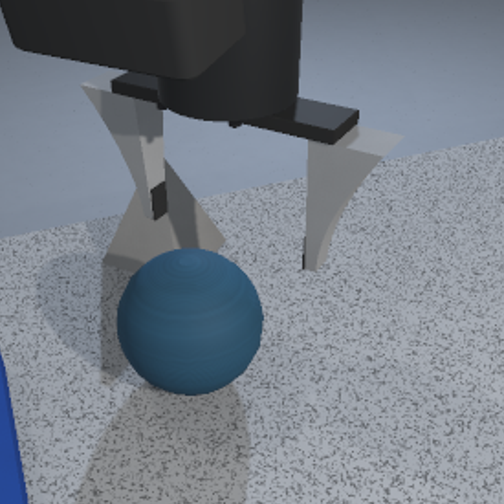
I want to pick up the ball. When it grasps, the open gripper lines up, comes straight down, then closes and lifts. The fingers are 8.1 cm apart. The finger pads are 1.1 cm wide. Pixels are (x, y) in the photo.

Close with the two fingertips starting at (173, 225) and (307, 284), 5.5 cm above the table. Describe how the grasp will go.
The fingers miss it, and close on air.
